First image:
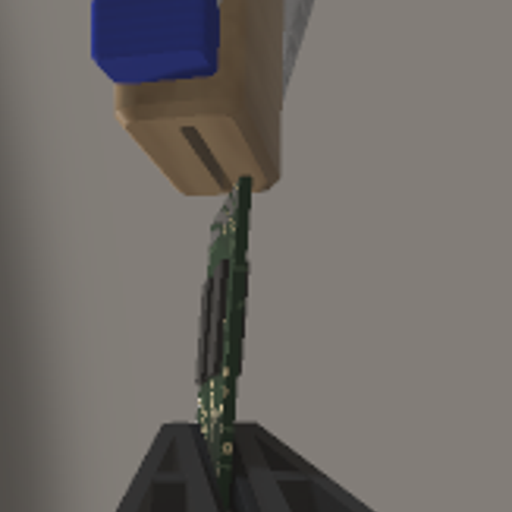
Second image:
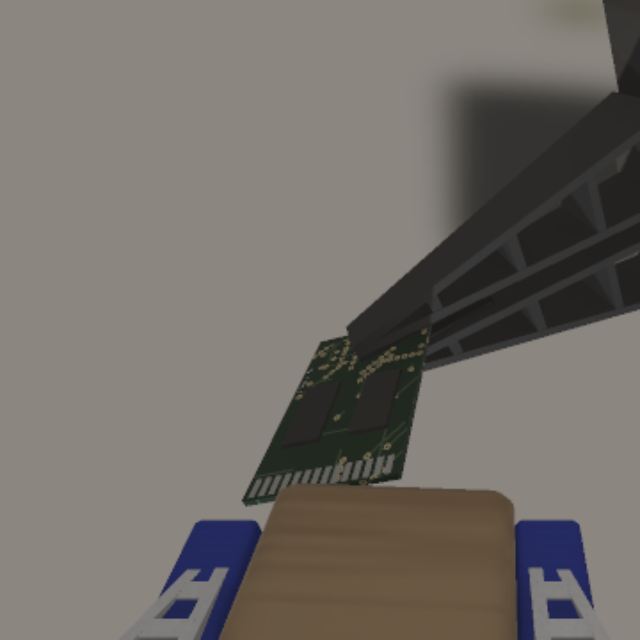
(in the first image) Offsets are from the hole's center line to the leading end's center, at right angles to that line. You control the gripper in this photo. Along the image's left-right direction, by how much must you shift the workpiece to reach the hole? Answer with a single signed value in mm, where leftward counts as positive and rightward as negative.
+2.8 mm
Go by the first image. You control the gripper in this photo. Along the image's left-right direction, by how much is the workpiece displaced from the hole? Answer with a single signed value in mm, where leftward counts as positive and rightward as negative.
-2.8 mm
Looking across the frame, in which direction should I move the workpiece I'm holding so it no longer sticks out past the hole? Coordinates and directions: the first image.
To the left.
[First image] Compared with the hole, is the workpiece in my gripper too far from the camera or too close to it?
It's too far from the camera.
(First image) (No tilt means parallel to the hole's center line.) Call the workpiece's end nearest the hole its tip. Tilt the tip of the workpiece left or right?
Left
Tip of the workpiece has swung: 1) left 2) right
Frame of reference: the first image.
2
